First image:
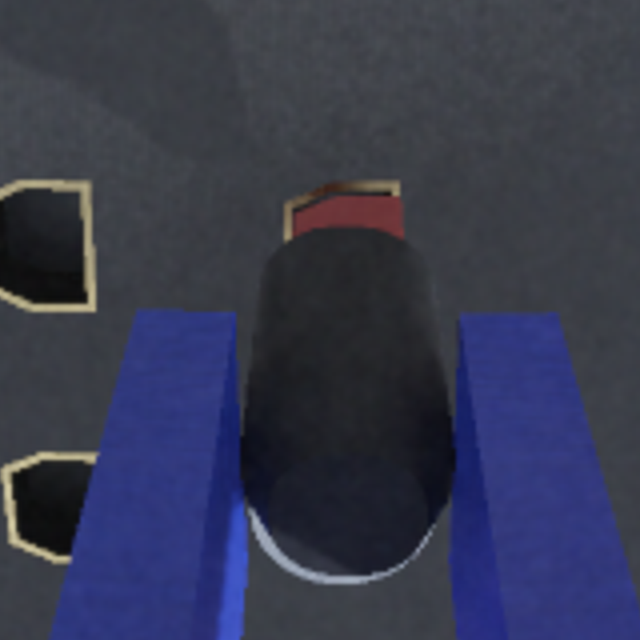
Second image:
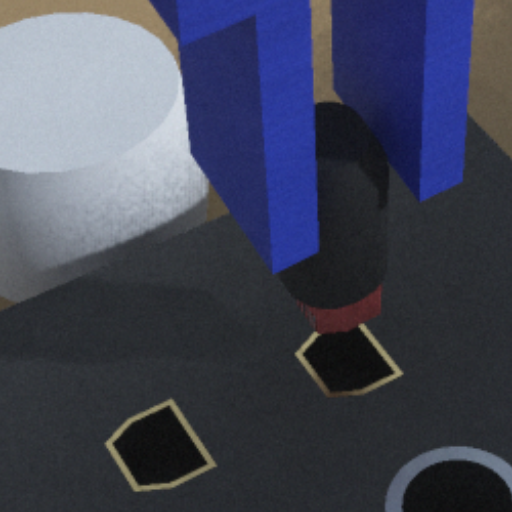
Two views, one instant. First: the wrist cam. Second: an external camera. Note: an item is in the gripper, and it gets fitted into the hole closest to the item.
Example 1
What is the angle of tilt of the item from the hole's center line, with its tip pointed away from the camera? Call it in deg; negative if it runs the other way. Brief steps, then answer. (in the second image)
If it were straight, the item would be seen about 42° from end-on
It's seen about 34° from end-on
Its tail end leans 42 - 34 = 8° toward the camera, so its tip points away from the camera
So: 8

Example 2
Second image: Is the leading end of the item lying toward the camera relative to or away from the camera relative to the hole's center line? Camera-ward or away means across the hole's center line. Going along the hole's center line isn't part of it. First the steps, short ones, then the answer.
The second image: tip at (331, 299), hole at (345, 359)
The first image: tip at (347, 253), hole at (341, 249)
Let g be the gap along the axis, d the offset away from the second image's camera, and s the offset to the right in the second image
s ≈ -1.7 mm
In the second image it looks 9.2 mm out along the axis: 0.65 g + 0.76 d = 9.2
In the first image it looks 0.5 mm out along the axis: 0.35 g - 0.76 d + 0.55 s = 0.5
Solving: g = 10.6 mm, d = 3.0 mm
So: away
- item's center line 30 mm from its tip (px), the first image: (347, 436)
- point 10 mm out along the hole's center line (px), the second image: (343, 316)
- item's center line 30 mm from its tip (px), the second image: (328, 179)
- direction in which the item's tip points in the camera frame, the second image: [-0.03, 0.65, 0.76]
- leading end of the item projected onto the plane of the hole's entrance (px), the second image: (333, 345)
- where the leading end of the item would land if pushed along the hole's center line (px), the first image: (341, 218)

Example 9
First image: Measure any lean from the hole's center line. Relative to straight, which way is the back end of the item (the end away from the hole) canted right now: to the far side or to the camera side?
Far side

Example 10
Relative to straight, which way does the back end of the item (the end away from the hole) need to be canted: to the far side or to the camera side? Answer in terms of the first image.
Camera side
